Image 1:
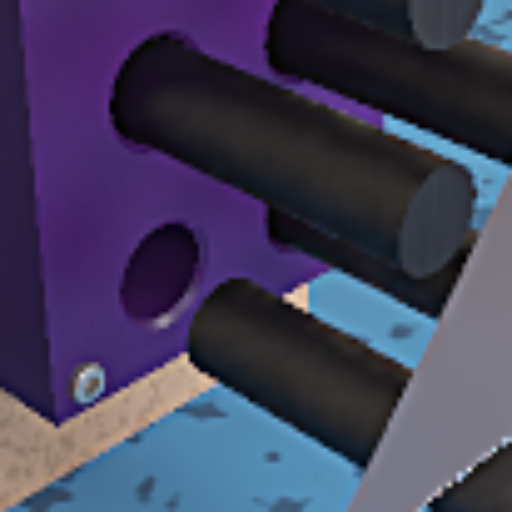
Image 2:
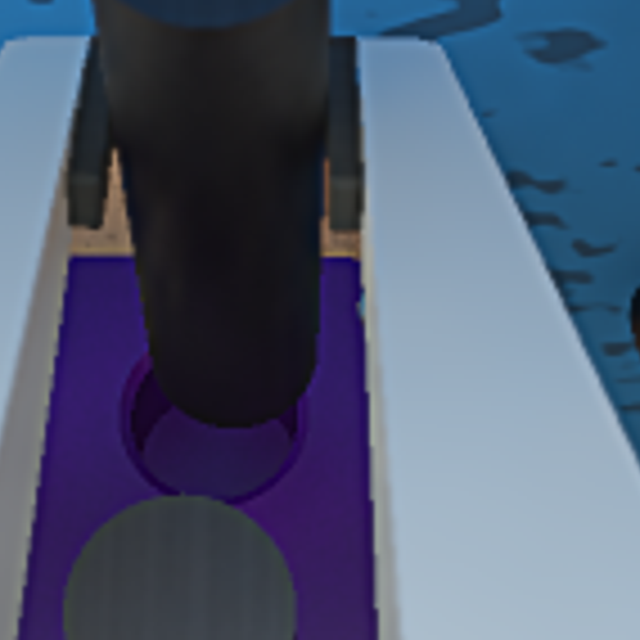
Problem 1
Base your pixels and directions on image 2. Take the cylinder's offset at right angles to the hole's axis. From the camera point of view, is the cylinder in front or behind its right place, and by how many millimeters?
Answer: Behind, 0.7 mm
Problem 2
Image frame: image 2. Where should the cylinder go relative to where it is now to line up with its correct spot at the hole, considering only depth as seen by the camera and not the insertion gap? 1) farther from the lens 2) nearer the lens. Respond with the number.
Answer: 2
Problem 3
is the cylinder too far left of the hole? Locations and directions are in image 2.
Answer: no
